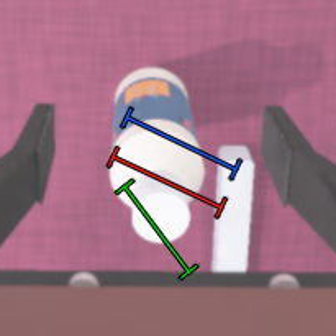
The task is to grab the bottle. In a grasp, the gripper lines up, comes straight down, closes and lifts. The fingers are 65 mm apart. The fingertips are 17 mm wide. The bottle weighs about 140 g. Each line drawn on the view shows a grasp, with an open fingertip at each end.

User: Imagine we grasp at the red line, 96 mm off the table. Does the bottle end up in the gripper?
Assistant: Yes
